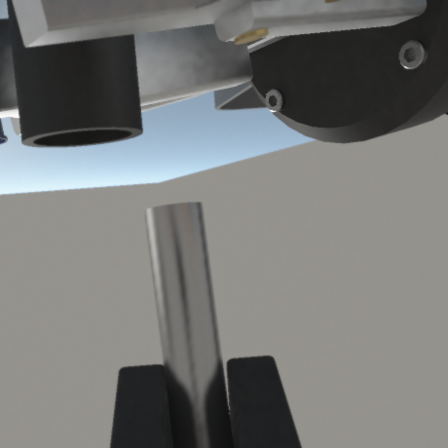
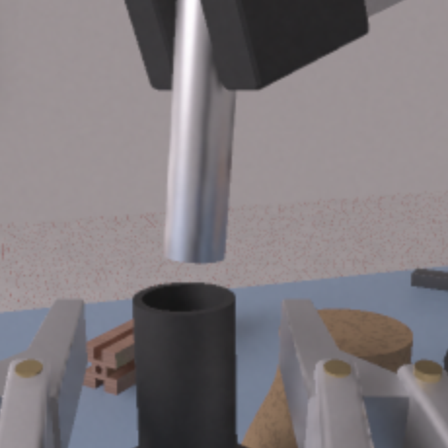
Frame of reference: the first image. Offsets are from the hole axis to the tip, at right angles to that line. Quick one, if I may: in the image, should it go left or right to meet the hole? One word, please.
left
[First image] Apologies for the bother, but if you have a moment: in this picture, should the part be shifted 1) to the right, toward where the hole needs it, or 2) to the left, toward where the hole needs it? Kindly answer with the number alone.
2
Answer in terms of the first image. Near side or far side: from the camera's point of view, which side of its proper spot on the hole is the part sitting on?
Far side
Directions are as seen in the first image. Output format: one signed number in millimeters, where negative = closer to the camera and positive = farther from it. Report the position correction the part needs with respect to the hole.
-6
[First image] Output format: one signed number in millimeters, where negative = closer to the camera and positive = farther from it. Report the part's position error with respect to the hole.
6
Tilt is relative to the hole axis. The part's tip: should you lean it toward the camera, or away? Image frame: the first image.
toward
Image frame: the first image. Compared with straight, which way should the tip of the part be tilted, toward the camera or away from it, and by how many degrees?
Toward the camera, 5°
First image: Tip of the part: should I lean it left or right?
Right.
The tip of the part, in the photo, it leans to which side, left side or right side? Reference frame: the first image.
left
